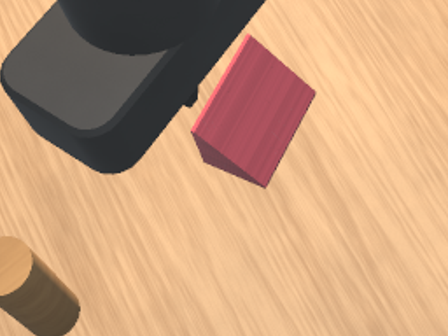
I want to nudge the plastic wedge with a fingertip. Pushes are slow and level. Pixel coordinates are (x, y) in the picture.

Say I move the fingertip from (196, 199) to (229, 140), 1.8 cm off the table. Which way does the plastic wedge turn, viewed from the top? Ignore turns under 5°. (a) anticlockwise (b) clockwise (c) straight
c
